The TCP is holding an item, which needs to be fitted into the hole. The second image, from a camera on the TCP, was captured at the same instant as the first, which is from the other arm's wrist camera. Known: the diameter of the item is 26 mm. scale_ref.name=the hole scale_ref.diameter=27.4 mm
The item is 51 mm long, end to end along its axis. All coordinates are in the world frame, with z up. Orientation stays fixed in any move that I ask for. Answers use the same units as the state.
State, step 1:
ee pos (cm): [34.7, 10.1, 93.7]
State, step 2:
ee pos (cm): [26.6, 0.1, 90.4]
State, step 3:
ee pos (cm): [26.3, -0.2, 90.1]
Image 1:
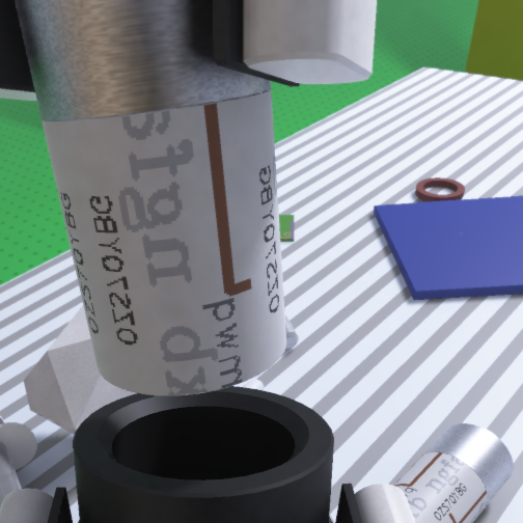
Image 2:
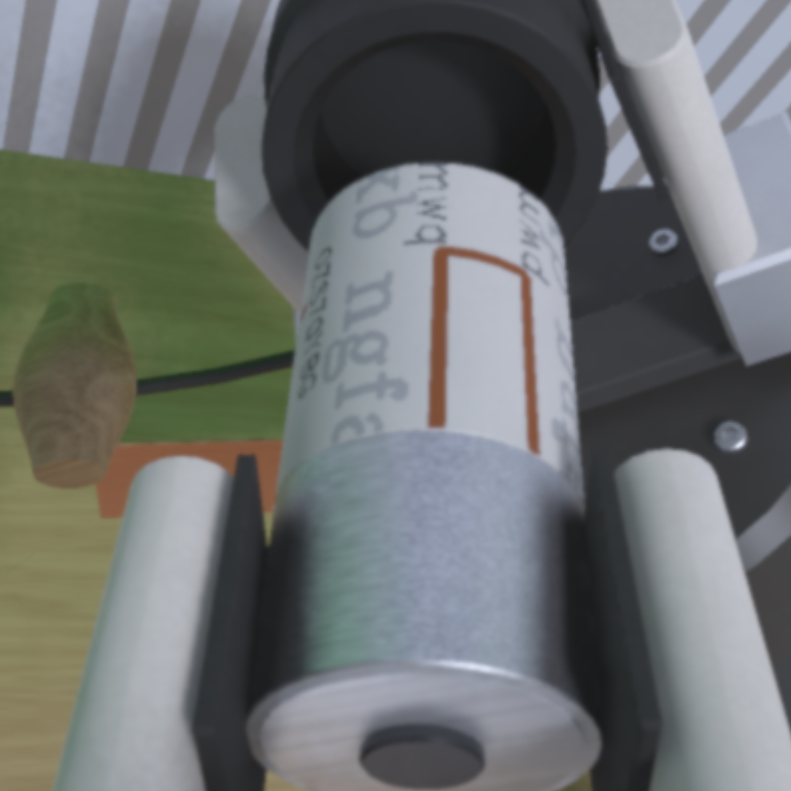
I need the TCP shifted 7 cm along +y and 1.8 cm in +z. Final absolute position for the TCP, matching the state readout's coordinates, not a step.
[26.3, 6.8, 91.9]
